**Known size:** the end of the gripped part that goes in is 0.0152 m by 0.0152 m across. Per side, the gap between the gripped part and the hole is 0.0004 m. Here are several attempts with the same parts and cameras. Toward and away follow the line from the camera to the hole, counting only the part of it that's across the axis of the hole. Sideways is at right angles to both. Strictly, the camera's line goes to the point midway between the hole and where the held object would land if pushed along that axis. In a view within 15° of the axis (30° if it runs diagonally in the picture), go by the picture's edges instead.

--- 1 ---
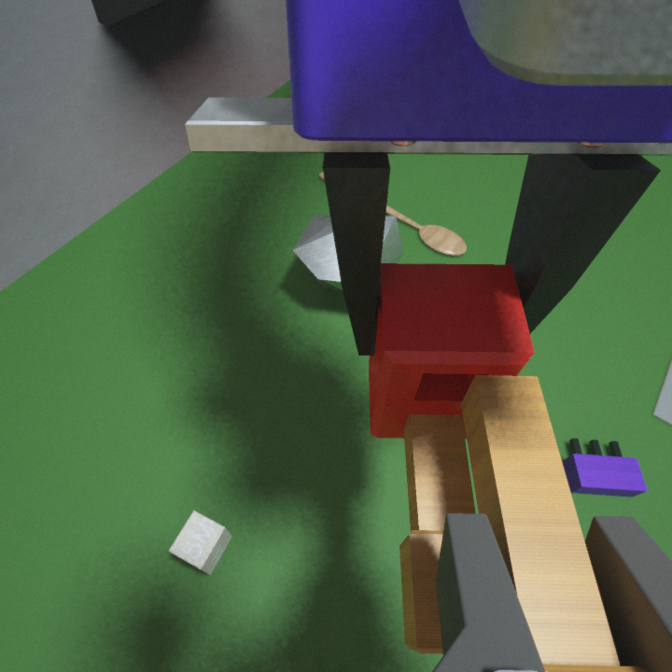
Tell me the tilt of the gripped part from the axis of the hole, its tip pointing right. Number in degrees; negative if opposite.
-1

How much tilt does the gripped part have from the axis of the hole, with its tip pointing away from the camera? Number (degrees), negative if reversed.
4

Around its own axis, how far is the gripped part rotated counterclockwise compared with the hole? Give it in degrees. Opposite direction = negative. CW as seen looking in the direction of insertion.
-1

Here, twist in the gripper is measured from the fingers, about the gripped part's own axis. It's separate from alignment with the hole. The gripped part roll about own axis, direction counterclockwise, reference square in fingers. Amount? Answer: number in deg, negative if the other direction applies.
0

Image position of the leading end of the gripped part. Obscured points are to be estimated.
x=497, y=390

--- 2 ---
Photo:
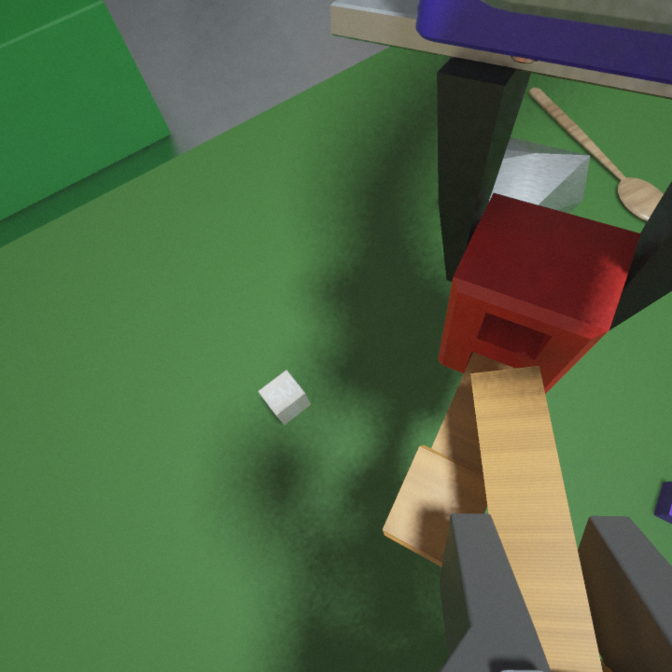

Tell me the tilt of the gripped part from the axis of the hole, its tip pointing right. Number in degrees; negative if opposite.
-27

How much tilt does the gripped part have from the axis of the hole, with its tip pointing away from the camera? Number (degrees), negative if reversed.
2

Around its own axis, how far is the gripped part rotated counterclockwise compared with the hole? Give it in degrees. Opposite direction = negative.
13

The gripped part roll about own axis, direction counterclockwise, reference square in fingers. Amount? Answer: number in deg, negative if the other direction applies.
21

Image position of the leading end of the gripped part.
x=505, y=381

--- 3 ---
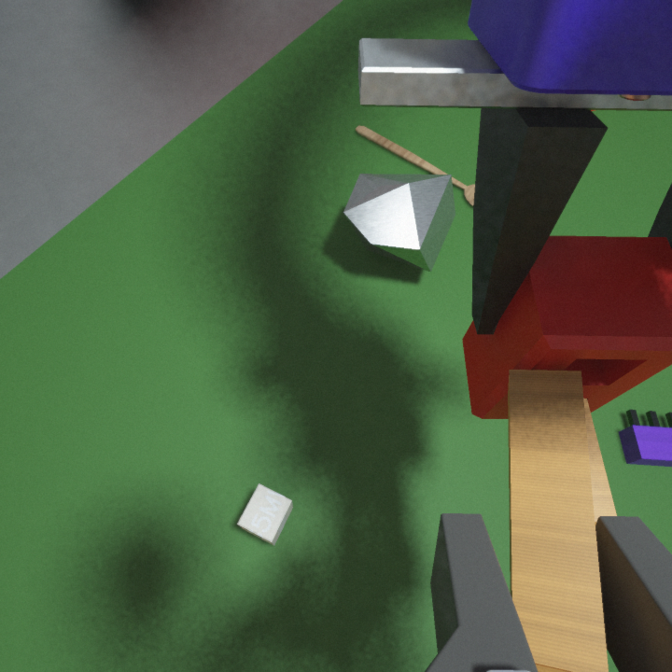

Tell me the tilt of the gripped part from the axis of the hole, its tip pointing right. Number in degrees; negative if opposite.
8

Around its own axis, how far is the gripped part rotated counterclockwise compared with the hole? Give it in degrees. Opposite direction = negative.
18

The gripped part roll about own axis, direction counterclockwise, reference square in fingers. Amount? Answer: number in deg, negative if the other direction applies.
18

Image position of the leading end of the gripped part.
x=541, y=382

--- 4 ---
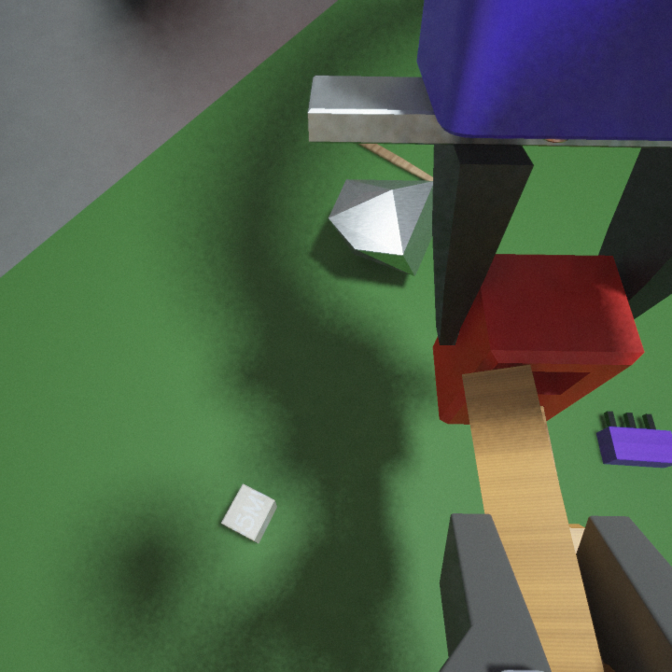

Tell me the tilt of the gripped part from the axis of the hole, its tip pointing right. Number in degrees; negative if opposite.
-2

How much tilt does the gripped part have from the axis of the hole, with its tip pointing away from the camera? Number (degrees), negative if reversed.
-2

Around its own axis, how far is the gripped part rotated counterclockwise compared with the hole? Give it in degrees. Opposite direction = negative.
19

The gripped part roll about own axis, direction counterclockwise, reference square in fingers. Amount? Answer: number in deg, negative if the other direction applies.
19

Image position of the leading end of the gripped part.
x=495, y=380

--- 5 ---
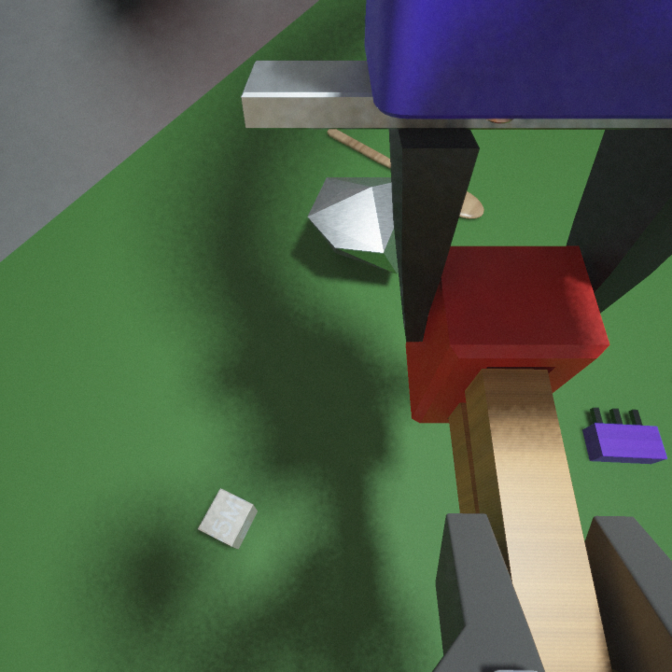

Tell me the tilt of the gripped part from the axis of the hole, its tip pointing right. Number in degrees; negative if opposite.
1

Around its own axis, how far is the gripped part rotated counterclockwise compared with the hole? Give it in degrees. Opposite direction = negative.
0

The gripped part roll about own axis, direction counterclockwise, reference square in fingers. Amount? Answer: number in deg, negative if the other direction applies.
0

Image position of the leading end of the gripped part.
x=503, y=380

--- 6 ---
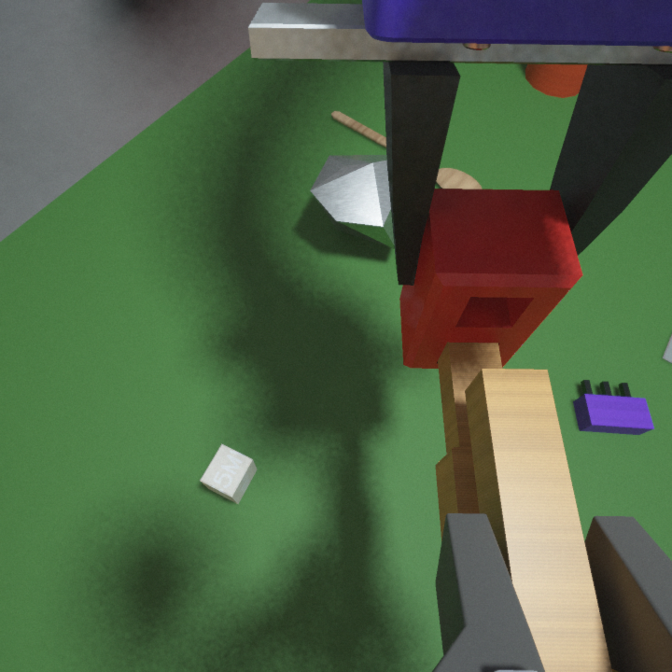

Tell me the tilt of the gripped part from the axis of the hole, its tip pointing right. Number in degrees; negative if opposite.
0

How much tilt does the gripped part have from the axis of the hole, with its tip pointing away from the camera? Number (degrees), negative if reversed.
0

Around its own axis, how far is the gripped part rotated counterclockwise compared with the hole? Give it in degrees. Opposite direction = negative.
0

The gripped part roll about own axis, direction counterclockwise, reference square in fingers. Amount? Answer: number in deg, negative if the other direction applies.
0

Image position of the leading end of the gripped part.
x=503, y=380

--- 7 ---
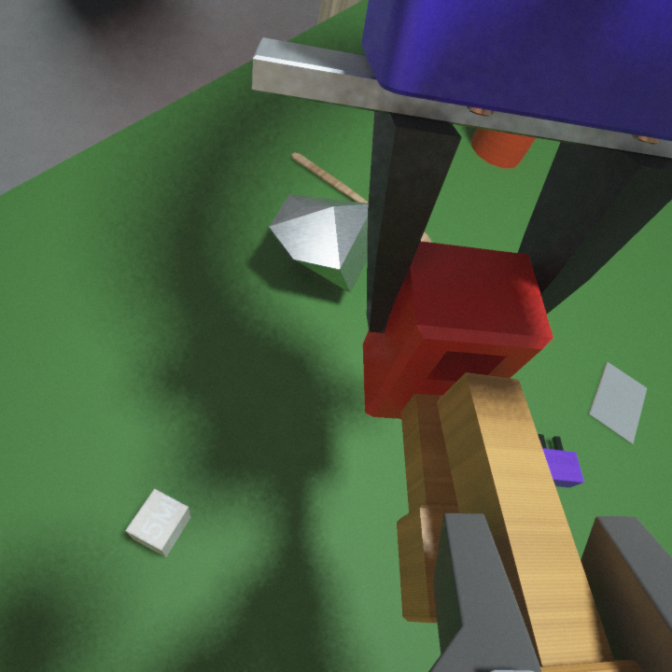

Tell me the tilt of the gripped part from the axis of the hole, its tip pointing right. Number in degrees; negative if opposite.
-4

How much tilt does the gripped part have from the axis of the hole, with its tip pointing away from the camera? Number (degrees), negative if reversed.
3

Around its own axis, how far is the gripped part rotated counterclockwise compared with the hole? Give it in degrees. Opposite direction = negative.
-8

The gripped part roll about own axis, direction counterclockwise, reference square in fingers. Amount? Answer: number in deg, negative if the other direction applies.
-17

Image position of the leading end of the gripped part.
x=476, y=390

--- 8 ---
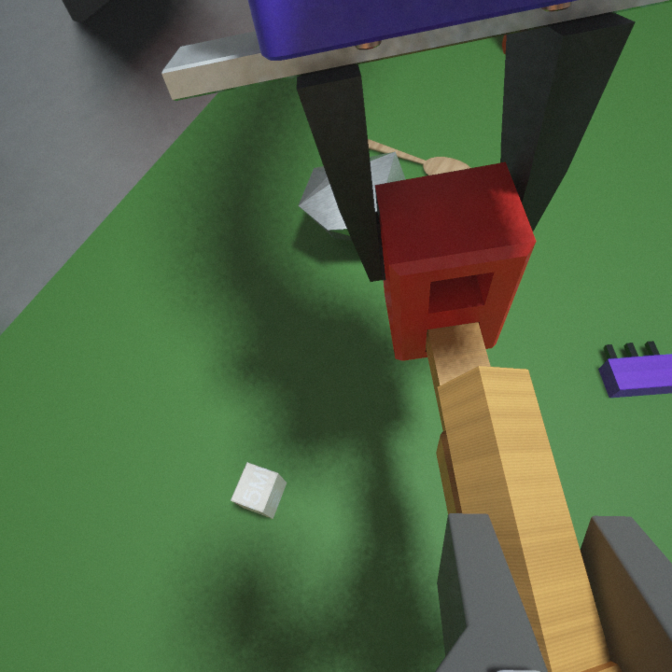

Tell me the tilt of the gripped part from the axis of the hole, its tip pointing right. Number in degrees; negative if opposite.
1

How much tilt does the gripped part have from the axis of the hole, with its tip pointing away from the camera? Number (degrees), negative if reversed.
-5

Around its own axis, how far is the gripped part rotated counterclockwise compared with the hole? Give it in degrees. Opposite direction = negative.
-32

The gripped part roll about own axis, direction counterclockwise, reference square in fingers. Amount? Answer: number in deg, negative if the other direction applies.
-24

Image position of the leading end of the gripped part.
x=481, y=378
